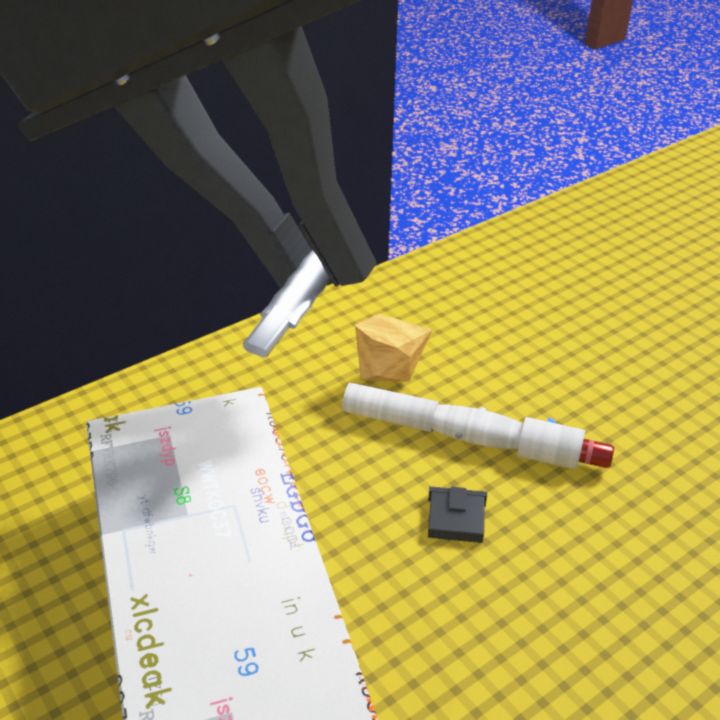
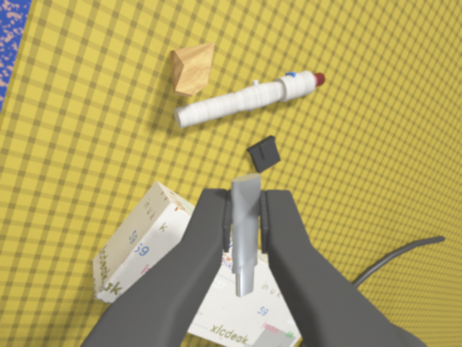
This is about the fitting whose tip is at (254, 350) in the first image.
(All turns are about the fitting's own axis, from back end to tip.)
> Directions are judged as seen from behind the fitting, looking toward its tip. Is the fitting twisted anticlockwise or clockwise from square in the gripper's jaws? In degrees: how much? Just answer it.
Anticlockwise, 32 degrees
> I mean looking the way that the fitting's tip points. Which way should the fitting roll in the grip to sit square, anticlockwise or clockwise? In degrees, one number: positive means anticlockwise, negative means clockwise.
-32
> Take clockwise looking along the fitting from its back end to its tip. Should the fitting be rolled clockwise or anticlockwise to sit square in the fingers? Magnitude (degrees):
Clockwise, 32 degrees
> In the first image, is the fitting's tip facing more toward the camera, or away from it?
Toward
